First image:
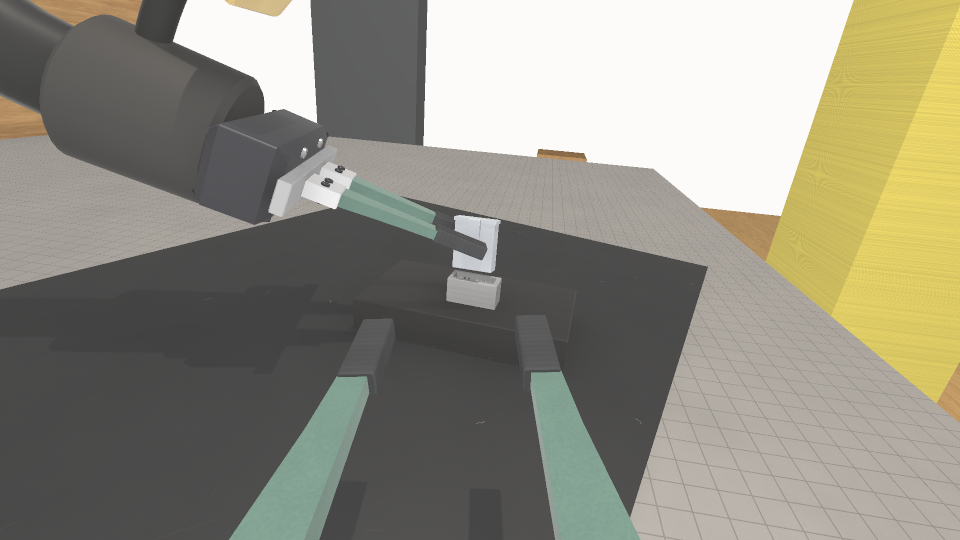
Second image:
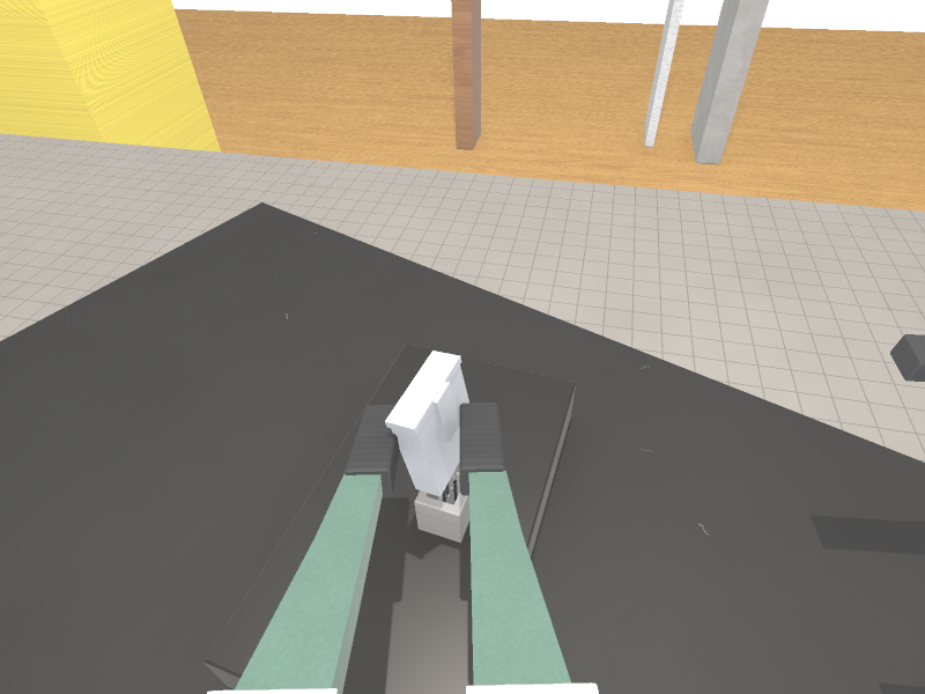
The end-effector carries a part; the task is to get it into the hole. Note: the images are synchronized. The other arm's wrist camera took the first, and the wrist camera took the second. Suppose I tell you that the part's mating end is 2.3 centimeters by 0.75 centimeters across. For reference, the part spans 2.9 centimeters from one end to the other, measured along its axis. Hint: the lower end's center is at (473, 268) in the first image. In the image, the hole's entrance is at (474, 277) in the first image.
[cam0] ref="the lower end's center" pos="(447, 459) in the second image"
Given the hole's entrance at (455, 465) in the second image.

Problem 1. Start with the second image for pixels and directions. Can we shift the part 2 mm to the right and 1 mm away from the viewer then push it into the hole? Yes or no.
No. Swing the part's upper end 9° to the right, pivoting on its lower end. Roll it 5° anticlockwise, as seen from its upper end. Then make that move, and push it straight in.
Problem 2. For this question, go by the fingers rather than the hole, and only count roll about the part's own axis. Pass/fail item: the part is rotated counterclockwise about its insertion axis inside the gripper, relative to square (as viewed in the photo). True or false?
False
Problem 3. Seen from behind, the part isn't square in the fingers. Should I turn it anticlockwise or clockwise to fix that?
anticlockwise
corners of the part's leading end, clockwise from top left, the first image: (452, 267), (457, 264), (494, 270), (490, 273)
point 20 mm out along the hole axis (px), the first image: (477, 244)
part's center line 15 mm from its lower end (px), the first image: (475, 242)
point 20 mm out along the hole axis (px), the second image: (452, 419)
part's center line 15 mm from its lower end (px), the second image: (436, 424)
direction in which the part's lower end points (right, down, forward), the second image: [0.18, 0.73, 0.66]
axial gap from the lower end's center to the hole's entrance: 4 mm
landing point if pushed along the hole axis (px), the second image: (448, 468)
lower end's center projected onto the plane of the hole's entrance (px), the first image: (473, 276)
